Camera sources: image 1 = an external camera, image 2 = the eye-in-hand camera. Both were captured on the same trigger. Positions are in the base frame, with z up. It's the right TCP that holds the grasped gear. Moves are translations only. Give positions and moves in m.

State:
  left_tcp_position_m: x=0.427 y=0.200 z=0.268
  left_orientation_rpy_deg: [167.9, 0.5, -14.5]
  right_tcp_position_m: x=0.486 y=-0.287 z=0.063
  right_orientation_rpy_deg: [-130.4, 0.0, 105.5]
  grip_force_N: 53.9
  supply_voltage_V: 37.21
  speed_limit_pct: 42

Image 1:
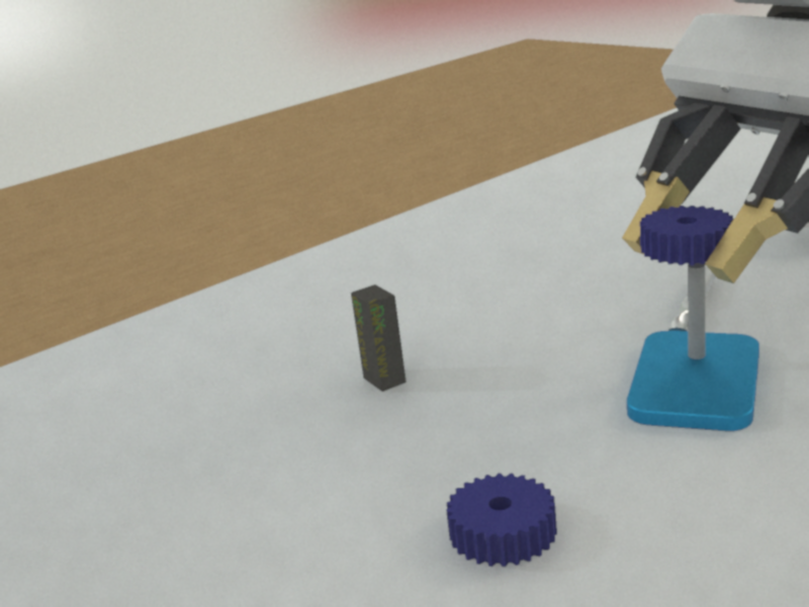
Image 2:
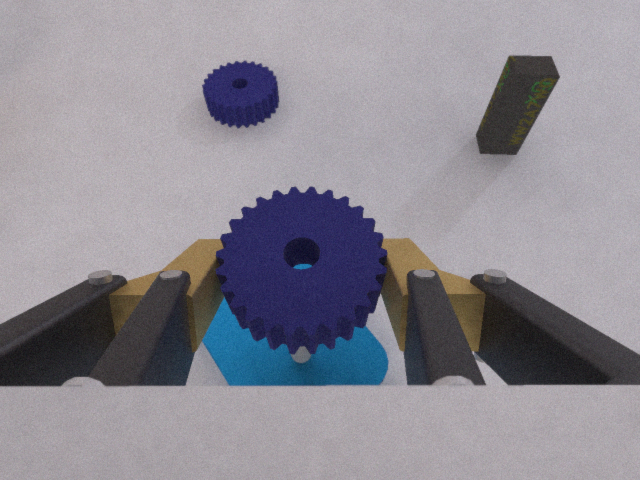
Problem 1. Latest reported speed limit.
42%
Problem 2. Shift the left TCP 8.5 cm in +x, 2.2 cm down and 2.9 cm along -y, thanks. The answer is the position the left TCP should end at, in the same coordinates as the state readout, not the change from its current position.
x=0.512 y=0.171 z=0.246
